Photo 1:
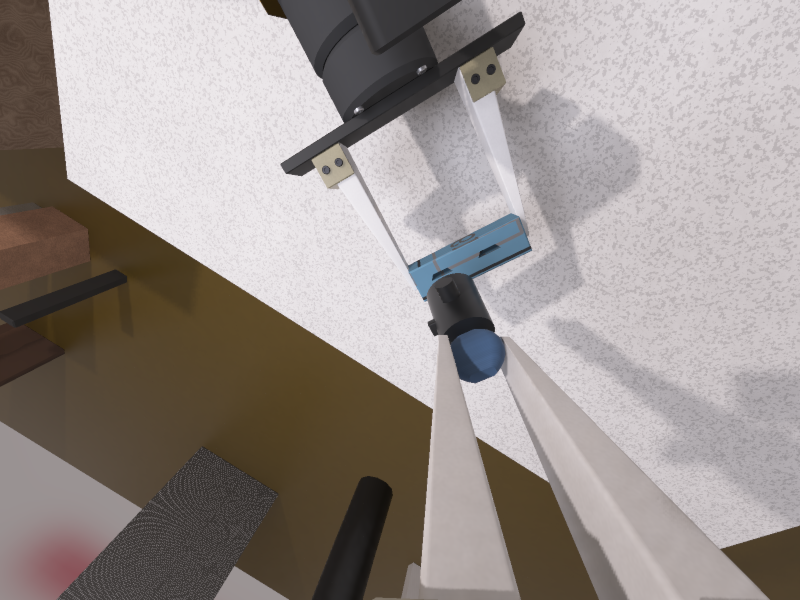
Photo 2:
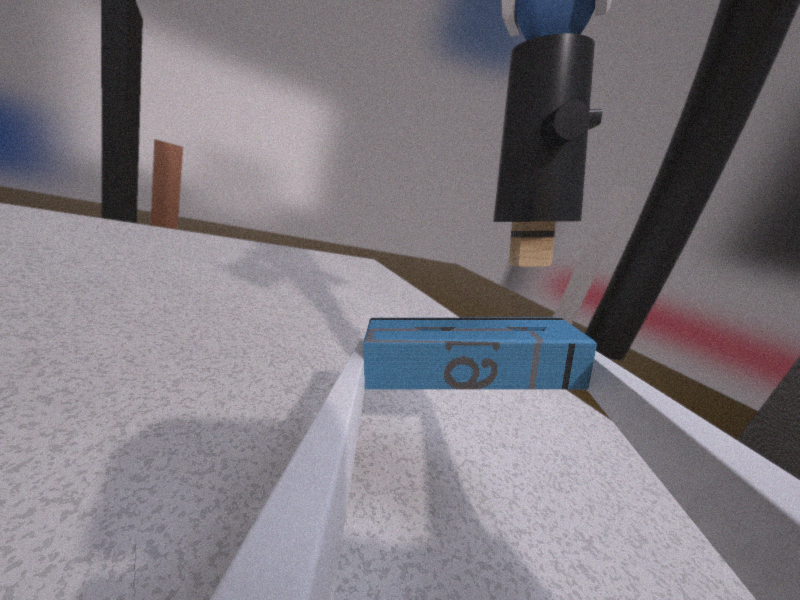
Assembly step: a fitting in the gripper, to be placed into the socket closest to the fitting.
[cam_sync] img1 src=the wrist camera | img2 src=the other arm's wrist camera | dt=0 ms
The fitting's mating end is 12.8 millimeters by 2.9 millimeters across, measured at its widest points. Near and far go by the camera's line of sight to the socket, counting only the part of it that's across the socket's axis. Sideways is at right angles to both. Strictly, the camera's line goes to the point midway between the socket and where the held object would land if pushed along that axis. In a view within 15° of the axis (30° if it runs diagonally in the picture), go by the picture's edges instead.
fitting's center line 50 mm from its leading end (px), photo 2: [549, 72]
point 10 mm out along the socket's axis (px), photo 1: [442, 279]
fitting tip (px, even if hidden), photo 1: [446, 282]
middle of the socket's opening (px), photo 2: [527, 329]
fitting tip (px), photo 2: [531, 265]
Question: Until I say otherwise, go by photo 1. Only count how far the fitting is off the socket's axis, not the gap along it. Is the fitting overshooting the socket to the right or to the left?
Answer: right
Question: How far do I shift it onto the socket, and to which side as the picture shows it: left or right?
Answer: 1.3 mm to the left
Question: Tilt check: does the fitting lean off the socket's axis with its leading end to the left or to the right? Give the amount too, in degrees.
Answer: left, 1 deg
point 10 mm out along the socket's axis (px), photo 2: [531, 298]
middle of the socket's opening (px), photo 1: [441, 273]
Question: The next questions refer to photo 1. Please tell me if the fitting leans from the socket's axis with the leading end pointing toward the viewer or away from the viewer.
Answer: toward
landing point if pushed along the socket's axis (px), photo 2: [524, 330]
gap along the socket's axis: 20.5 mm
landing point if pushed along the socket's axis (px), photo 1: [442, 270]
